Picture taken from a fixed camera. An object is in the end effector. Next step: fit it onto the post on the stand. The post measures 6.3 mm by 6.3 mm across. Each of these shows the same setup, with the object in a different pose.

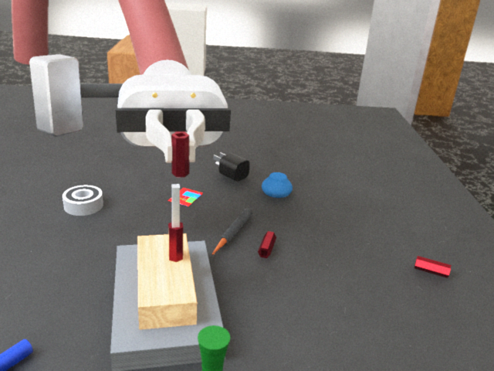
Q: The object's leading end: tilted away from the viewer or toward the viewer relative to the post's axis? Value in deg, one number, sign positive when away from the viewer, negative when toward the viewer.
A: 1

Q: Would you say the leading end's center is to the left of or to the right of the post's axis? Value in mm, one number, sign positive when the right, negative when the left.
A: 4.0

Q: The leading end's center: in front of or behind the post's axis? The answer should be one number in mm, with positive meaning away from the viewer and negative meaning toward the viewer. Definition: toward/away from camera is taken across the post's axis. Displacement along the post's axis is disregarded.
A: -1.3

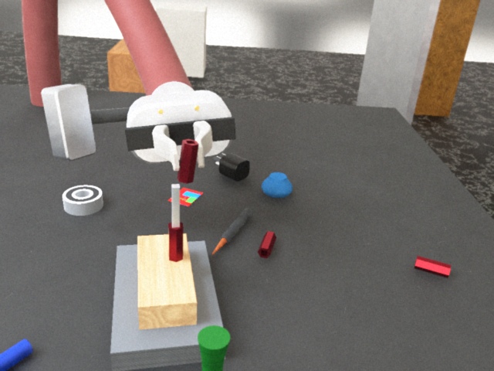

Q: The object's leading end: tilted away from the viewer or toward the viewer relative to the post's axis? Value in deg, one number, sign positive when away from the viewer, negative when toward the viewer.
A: -3

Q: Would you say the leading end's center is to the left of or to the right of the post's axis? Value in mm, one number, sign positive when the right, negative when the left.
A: 7.6

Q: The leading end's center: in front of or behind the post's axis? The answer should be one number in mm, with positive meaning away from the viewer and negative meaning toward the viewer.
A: 8.1

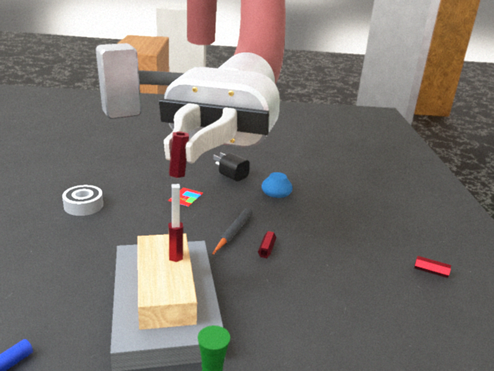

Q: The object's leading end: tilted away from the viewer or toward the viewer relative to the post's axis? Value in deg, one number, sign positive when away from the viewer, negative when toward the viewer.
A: -3

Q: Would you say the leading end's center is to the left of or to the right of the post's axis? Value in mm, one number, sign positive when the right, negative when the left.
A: 0.8

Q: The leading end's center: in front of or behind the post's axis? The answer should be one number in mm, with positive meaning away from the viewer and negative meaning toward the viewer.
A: -6.1
